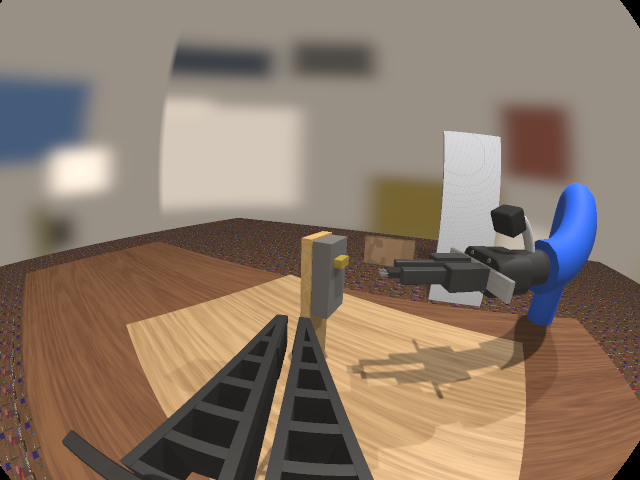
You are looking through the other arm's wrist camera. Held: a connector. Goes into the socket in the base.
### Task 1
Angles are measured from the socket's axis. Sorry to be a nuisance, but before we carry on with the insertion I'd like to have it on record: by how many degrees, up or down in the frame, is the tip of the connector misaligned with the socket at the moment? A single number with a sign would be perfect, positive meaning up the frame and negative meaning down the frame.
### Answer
-8°
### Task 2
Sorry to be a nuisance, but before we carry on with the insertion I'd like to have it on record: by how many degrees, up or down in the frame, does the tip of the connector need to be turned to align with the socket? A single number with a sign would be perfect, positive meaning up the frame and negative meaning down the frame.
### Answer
+8°
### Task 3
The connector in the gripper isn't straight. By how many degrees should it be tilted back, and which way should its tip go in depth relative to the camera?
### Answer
23°, tip away from the camera
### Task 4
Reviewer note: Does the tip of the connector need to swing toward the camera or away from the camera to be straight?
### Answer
The tip needs to swing 23° away from the camera.
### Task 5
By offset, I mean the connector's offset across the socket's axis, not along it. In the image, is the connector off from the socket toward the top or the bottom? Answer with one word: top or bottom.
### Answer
bottom
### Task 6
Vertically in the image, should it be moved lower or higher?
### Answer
Higher
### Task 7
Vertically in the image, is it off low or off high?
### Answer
Low
